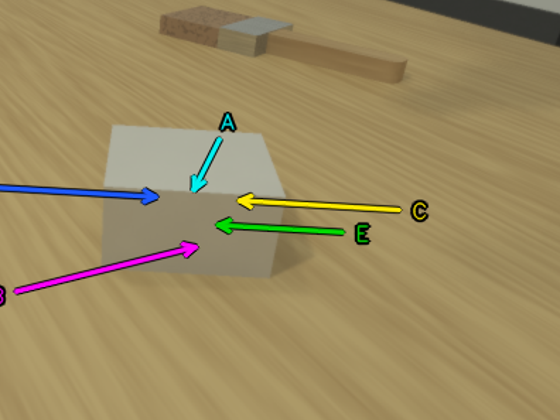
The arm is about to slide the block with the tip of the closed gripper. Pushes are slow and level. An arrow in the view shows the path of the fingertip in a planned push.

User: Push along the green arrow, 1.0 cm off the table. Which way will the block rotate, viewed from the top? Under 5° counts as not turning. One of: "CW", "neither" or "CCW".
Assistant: CW
